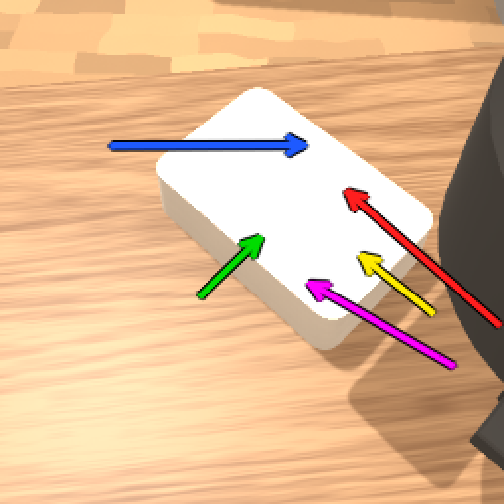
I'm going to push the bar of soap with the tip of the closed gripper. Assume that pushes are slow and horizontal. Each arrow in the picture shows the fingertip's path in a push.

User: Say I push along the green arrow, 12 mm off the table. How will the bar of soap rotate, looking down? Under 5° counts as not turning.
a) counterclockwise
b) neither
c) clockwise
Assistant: b
